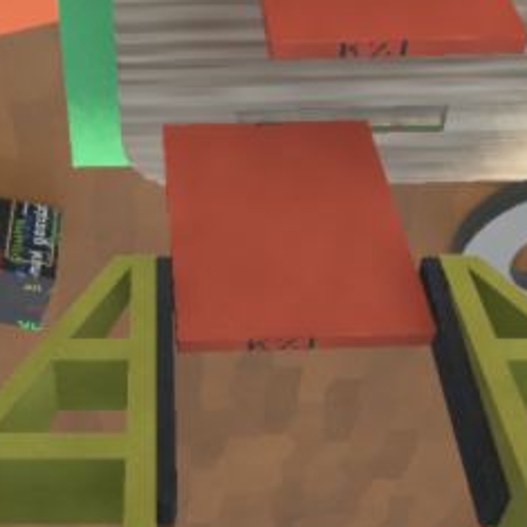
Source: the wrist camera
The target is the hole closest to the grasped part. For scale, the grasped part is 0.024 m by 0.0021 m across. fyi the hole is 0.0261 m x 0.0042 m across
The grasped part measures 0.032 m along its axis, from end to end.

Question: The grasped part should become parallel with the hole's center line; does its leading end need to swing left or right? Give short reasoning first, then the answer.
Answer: Leading end at x=264, y=128
30 mm back along its center line: x=303, y=326
If it were straight, that would be at x=294, y=326
The difference has a component of 8.5 px right
At about 10.68 px/mm, that's 8.5 / 10.68 = 0.8 mm
Its rear end leans asin(0.8 / 30) = 2° that way, so its leading end points left
So: right
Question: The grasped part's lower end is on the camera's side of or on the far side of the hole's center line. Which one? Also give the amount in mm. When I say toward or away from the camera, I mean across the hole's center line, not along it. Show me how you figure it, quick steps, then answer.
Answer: Leading end at x=264, y=128, hole at x=340, y=120
Gap along the axis ≈ 5.6 mm
Pushed straight in, it lands at x=260, y=99
Its miss has a component of 37.1 px towards the camera
Scale that way ≈ 6.37 px/mm
Offset = 37.1 / 6.37 = 5.8 mm
So: camera's side, 5.8 mm
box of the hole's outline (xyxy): [234, 104, 449, 136]
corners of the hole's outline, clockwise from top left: x=236, y=109, x=449, y=104, x=443, y=131, x=234, y=136
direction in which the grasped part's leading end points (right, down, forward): [-0.04, -0.66, 0.75]
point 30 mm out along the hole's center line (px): x=386, y=304
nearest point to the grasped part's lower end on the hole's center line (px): x=347, y=149
